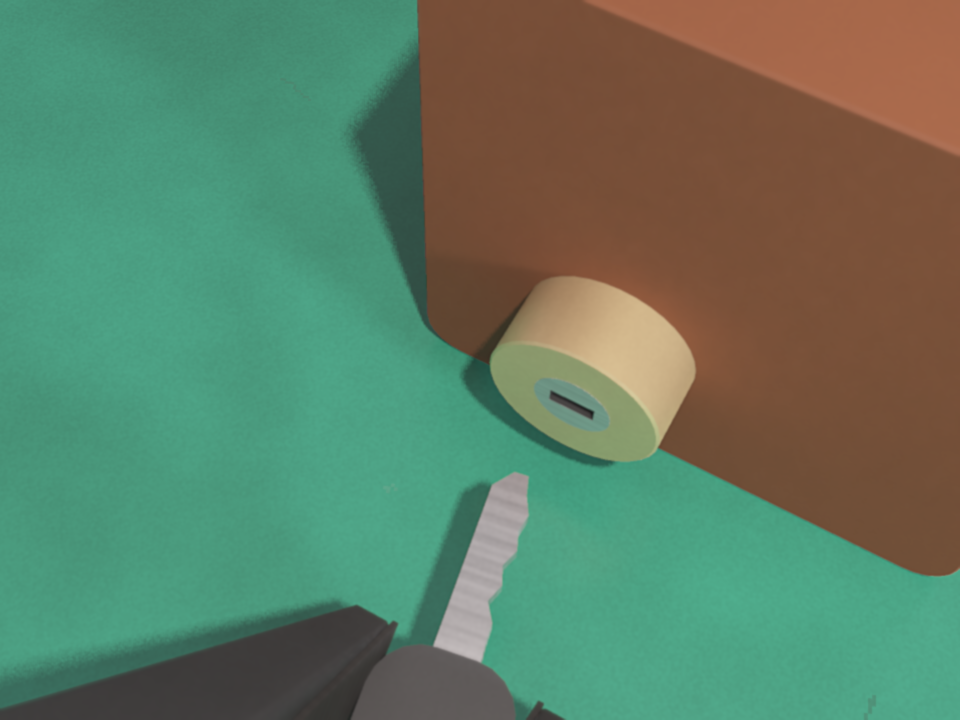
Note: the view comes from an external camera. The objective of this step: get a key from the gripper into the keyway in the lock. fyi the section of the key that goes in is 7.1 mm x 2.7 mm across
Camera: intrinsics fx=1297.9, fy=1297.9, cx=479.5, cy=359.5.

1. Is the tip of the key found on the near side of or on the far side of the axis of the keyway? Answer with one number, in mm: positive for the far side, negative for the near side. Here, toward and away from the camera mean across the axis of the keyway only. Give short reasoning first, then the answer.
Tip at (521, 477), keyway at (571, 405)
Gap along the axis ≈ 15.0 mm
Pushed straight in, it lands at (566, 400)
Its miss has a component of 1.9 px to the near side
Scale that way ≈ 2.87 px/mm
Offset = 1.9 / 2.87 = 0.7 mm
So: -0.7

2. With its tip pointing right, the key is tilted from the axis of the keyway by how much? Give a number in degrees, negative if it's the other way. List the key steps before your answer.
Tip at (521, 477)
30 mm back along its center line: (453, 667)
If it were straight, that would be at (419, 650)
The difference has a component of 37.8 px right
At about 7.25 px/mm, that's 37.8 / 7.25 = 5.2 mm
Its back end leans asin(5.2 / 30) = 10° that way, so its tip points left
So: -10

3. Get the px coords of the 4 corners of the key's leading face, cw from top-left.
(514, 472), (528, 476), (527, 483), (514, 479)

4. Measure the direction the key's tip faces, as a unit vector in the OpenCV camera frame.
[0.32, -0.83, 0.45]

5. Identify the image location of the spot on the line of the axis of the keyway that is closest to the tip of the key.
(526, 482)
